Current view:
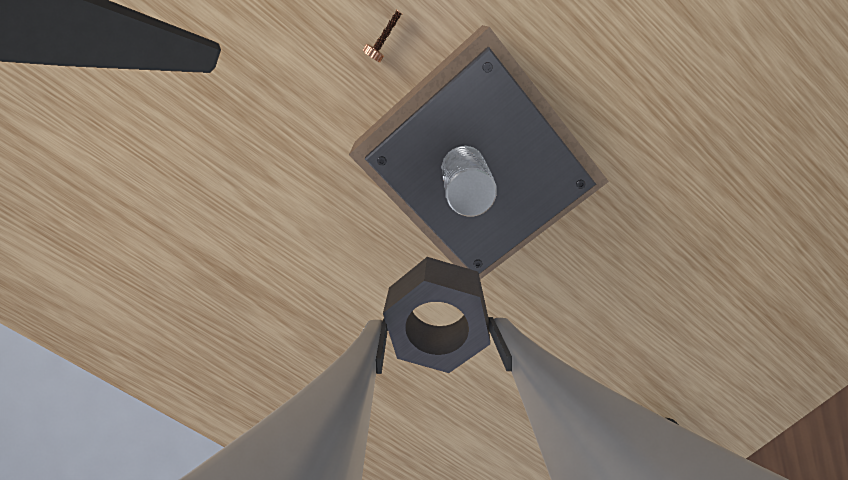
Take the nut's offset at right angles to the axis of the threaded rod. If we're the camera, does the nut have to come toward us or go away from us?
toward us

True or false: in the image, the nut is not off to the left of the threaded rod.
False

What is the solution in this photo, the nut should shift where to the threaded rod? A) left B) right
B

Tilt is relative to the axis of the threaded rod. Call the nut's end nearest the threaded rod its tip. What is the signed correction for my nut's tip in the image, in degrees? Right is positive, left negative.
-5°
